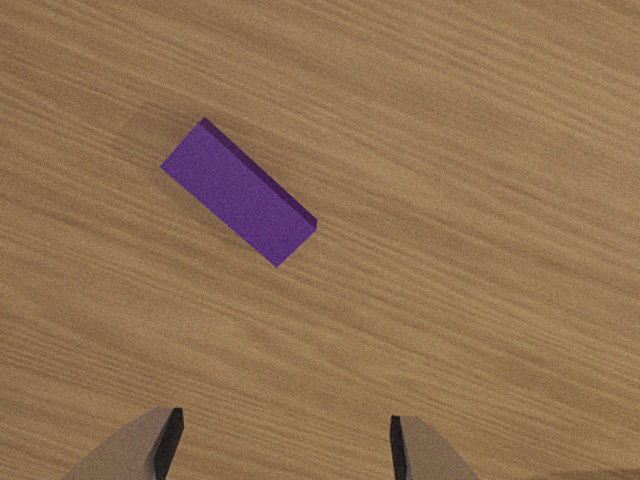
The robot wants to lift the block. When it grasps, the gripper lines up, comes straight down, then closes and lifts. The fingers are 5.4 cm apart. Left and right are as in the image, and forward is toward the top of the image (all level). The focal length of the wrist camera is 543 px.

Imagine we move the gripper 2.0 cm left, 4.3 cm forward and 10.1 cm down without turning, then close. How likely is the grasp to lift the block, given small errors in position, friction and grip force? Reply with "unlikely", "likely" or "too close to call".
unlikely

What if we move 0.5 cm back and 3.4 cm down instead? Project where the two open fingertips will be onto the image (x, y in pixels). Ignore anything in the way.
(212, 357) and (379, 362)

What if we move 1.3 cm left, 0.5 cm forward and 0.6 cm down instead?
(139, 384) and (339, 391)

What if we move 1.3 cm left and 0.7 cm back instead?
(139, 436) and (340, 444)

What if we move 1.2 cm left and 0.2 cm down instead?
(141, 411) and (344, 418)
